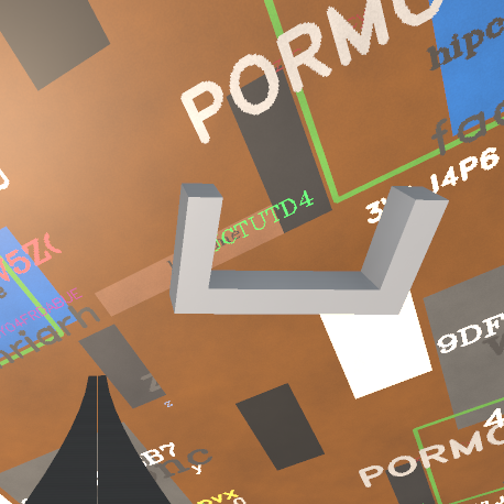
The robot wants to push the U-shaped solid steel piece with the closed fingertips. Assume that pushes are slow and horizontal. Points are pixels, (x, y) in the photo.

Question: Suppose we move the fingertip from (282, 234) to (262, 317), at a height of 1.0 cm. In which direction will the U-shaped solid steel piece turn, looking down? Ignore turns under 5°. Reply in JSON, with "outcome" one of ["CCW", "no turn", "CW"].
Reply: {"outcome": "CCW"}
